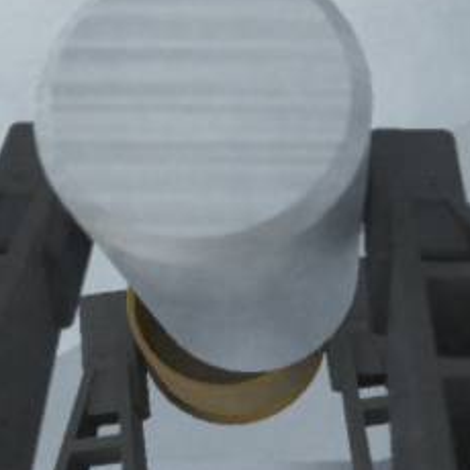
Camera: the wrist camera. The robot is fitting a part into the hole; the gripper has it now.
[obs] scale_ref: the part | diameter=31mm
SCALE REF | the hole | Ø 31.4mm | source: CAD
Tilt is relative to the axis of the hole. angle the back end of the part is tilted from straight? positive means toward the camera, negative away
+2°

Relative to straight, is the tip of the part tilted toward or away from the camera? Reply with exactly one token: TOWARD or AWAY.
AWAY

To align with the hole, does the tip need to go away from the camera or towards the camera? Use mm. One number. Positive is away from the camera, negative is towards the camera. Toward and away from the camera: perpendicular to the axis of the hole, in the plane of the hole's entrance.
4.7

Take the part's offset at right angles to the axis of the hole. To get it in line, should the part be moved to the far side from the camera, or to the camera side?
To the far side from the camera, 4.7 mm.

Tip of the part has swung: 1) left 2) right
2

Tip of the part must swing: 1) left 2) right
1

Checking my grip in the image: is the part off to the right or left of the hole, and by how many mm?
Right, 5.4 mm
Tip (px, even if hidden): (253,268)
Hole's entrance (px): (224,293)
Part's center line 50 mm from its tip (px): (218,153)
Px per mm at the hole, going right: 5.8
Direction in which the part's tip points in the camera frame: [0.04, 0.33, 0.94]
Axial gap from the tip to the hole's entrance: 26.5 mm
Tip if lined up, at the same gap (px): (211,246)
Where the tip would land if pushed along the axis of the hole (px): (260,312)
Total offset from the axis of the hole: 7.1 mm
